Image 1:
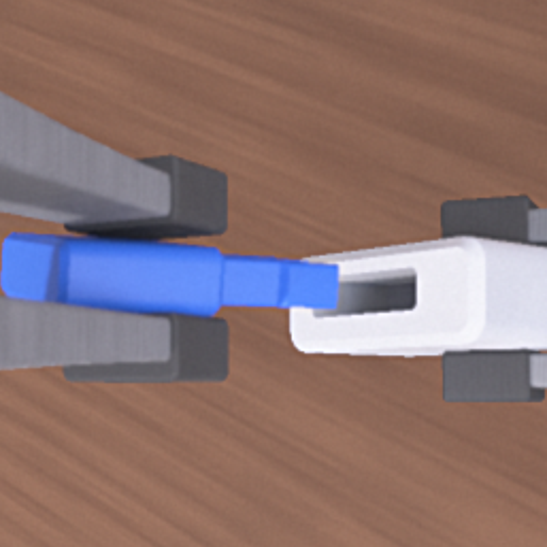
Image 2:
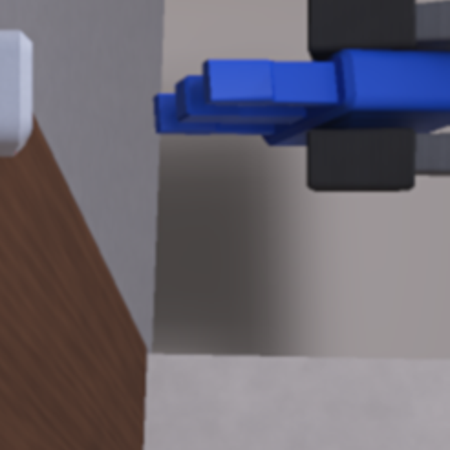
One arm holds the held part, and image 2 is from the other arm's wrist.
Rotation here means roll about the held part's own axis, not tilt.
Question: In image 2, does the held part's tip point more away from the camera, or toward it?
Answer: Toward
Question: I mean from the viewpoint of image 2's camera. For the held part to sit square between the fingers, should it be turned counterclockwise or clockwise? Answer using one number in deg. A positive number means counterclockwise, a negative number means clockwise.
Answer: -10
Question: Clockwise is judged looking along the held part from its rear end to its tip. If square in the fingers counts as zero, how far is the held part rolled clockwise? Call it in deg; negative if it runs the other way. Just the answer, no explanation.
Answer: 10
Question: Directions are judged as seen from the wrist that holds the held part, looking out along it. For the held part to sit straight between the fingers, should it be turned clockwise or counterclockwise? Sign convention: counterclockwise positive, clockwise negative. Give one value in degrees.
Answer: 10
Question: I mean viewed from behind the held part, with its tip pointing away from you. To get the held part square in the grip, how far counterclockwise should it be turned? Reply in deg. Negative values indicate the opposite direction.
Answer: 10
